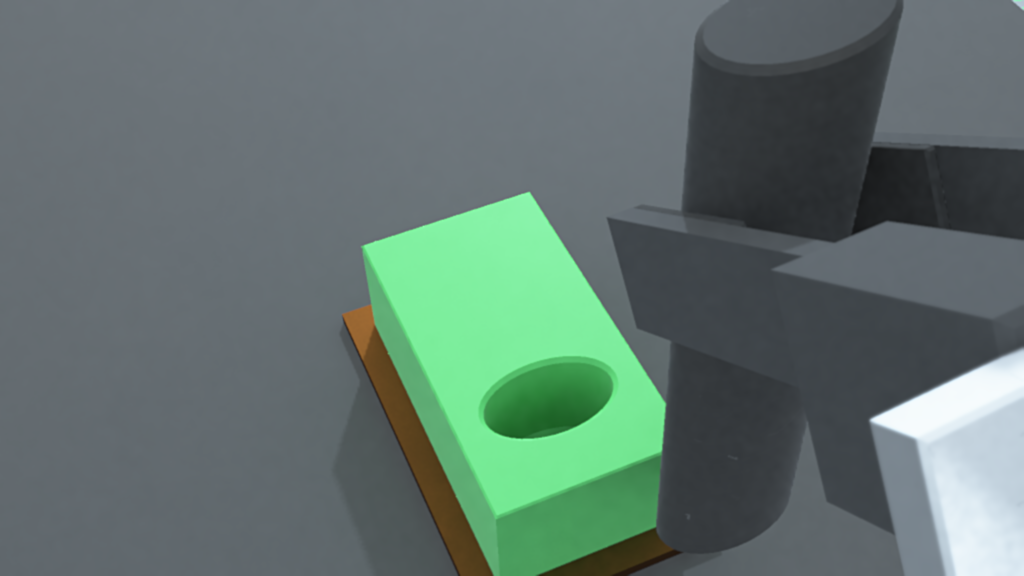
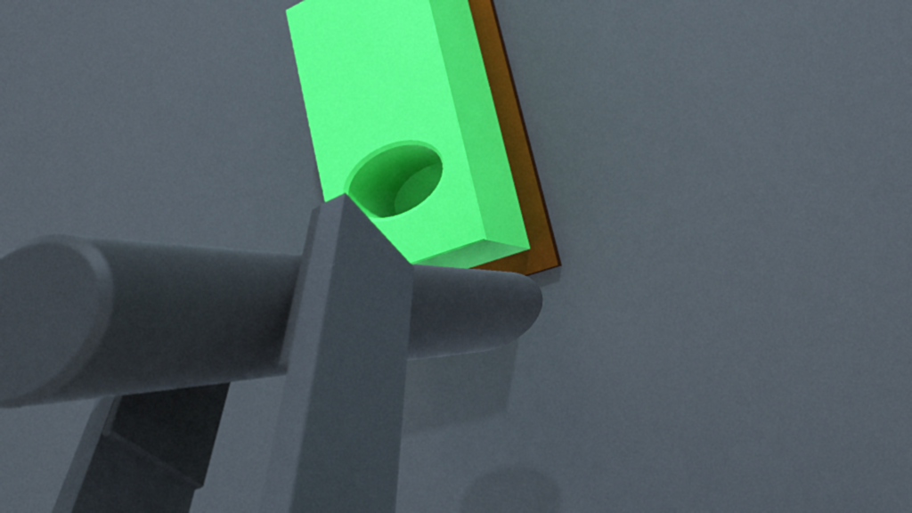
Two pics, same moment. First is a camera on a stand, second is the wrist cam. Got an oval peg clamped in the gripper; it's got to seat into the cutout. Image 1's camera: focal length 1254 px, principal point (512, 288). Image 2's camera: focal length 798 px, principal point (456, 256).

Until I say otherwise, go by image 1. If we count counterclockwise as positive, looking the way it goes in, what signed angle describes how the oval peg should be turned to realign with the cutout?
-4°
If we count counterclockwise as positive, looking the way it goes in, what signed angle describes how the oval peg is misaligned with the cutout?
4°
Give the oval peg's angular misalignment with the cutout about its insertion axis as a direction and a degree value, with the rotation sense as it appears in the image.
anticlockwise 4 deg
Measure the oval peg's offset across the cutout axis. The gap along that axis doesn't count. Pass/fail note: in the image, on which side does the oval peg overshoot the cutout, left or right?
Right
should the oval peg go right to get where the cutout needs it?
no
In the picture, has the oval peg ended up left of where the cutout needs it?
No
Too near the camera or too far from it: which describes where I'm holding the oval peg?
Too near the camera.
